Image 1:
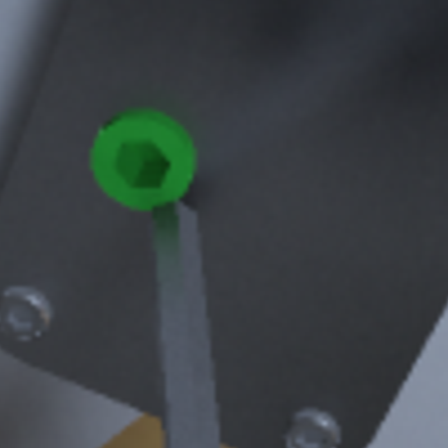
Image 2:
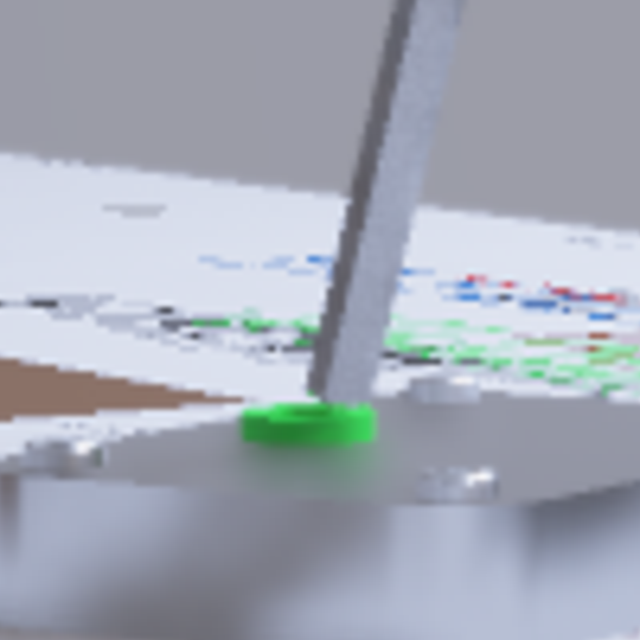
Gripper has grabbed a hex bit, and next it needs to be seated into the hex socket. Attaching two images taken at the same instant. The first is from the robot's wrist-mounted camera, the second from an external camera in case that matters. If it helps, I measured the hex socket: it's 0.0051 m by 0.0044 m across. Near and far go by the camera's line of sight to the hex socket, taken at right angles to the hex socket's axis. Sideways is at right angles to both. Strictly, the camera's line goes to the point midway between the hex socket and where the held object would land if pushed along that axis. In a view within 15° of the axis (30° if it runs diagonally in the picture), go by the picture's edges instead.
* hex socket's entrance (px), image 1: (141,164)
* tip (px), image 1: (172,218)
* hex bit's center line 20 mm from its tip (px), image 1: (184,357)
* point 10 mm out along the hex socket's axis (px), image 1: (118,218)
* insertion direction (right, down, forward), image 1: [0.05, -0.58, 0.81]
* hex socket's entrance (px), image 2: (308,411)
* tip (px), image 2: (336,399)
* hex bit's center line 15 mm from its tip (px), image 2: (388,177)
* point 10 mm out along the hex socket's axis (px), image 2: (311,258)
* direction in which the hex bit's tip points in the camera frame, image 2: [-0.25, 0.96, 0.10]
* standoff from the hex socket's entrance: 0.1 cm
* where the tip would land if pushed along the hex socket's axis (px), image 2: (336,419)
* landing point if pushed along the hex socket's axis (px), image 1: (174,212)
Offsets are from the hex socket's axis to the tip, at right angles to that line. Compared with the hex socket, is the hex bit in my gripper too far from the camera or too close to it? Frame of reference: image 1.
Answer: It's too far from the camera.
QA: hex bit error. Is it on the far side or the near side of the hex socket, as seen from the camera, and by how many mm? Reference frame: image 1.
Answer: Far side, 3 mm
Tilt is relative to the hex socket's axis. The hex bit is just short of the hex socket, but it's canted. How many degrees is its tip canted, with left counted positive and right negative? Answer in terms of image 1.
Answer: +14°
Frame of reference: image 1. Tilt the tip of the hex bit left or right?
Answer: Right
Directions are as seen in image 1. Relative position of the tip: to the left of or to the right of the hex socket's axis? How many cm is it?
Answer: 0.4 cm right
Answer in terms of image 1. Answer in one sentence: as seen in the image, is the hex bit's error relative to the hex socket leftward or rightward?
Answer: Its error is rightward.
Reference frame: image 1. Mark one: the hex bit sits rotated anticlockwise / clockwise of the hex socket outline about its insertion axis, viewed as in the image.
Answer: anticlockwise
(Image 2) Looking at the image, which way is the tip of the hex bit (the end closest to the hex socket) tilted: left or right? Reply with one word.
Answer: left
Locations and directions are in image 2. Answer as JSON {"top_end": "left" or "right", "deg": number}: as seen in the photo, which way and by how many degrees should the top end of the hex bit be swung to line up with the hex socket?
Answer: {"top_end": "left", "deg": 11}
